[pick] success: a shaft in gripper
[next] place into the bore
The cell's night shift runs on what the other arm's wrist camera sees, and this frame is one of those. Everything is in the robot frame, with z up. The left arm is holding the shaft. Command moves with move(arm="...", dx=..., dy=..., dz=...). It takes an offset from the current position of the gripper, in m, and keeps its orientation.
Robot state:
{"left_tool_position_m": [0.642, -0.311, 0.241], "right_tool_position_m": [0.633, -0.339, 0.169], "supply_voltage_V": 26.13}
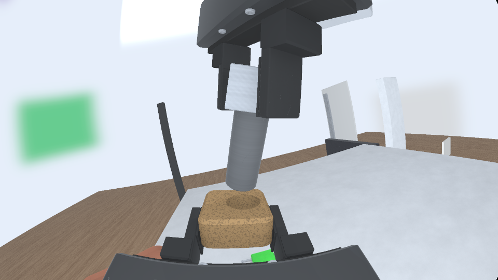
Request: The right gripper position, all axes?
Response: [0.633, -0.339, 0.169]
